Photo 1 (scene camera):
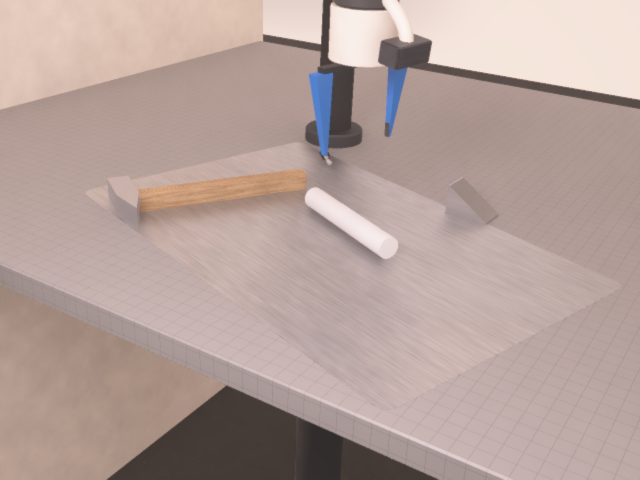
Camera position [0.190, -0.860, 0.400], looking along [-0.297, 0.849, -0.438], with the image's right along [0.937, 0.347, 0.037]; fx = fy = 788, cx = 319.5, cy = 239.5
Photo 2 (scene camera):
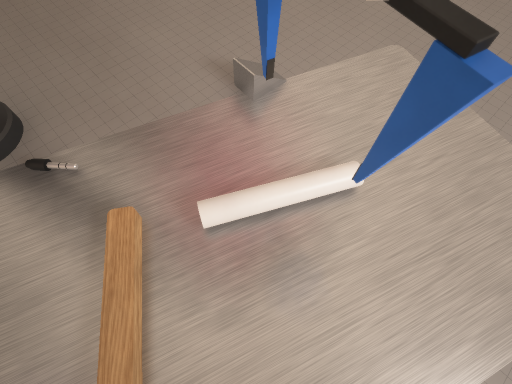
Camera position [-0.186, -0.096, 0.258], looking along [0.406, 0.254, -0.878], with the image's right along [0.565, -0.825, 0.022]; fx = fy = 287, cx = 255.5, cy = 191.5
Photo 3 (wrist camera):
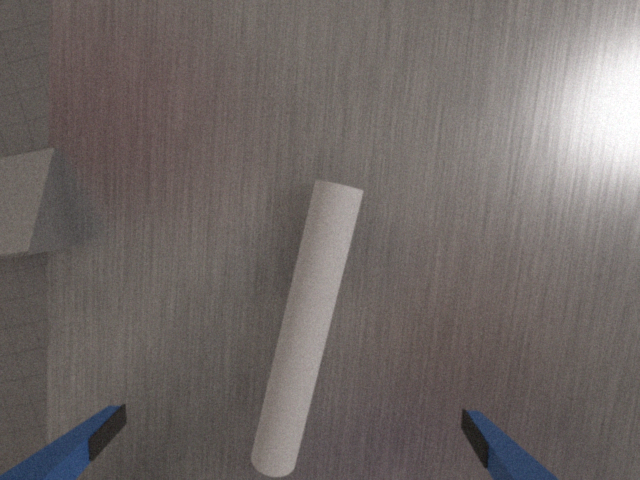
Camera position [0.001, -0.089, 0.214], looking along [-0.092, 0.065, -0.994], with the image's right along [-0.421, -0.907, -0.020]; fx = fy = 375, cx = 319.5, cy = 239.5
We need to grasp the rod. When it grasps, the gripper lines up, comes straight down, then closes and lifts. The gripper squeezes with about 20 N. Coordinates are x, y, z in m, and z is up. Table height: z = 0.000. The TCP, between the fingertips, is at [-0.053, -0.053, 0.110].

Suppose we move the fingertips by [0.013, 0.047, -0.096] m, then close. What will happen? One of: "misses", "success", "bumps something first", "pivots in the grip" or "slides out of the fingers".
bumps something first
